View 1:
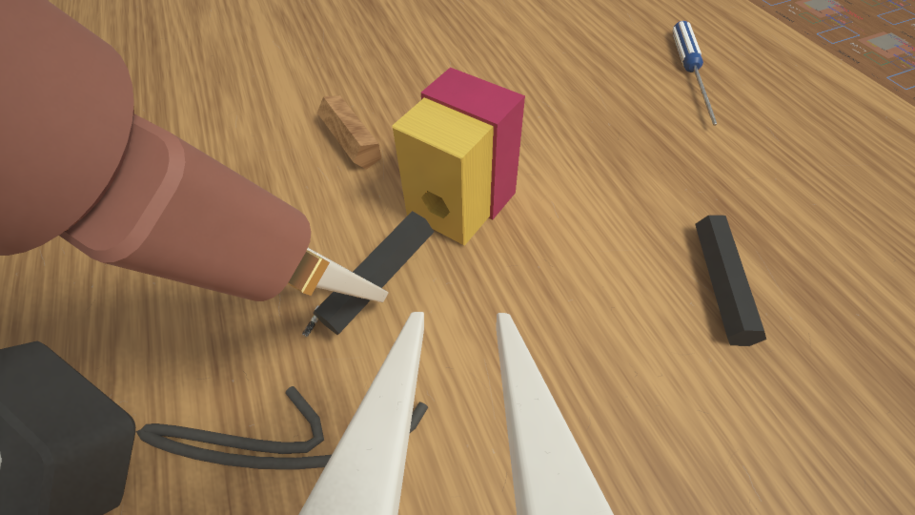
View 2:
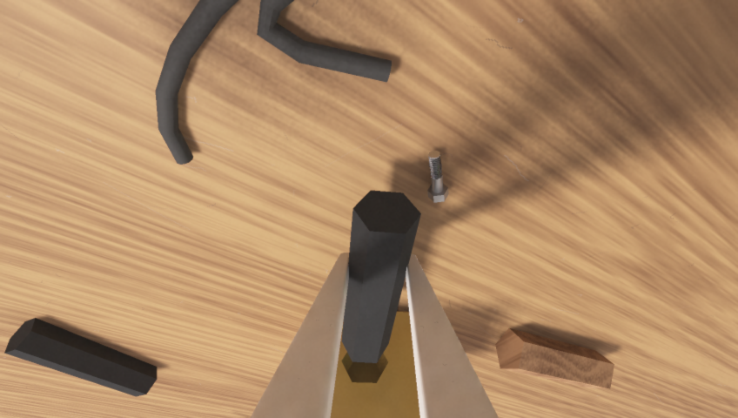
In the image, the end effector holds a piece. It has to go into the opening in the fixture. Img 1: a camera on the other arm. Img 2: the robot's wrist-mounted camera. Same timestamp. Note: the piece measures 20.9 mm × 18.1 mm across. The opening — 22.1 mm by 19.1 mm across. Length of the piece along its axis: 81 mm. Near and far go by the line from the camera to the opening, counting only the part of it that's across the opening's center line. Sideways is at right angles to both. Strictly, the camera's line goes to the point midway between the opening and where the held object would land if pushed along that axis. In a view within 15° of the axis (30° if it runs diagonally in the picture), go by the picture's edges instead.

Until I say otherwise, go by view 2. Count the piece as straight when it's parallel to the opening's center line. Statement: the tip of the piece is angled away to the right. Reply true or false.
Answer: false
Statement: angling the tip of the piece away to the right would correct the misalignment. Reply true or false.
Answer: true
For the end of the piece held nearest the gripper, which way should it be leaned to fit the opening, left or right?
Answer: left
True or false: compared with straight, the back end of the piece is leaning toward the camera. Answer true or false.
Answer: false
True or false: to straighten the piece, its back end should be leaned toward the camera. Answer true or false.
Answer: true
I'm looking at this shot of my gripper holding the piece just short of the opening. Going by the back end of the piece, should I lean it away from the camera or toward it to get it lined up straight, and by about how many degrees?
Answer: Toward the camera, 5°
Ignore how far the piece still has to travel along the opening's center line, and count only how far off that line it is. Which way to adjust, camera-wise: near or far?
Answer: Near.
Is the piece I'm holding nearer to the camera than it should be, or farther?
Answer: It's farther than it should be.
